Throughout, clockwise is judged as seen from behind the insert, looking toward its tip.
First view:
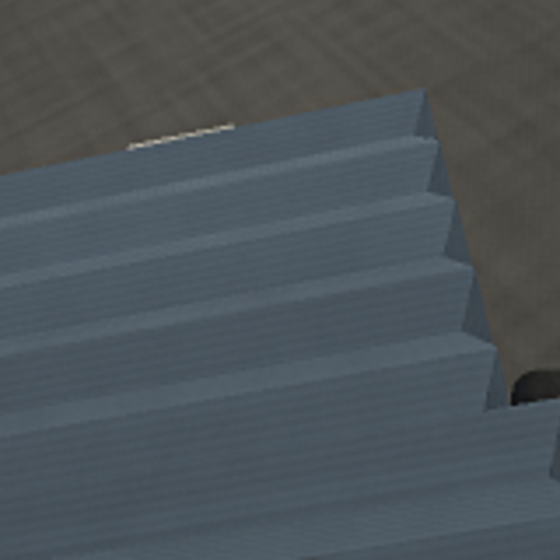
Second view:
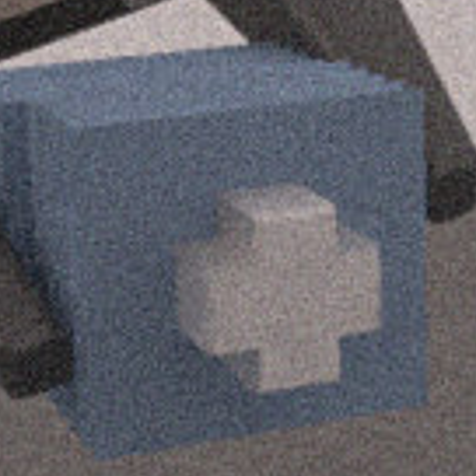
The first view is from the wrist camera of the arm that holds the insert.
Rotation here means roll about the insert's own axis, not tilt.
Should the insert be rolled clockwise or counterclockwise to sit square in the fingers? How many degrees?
Clockwise, 15 deg
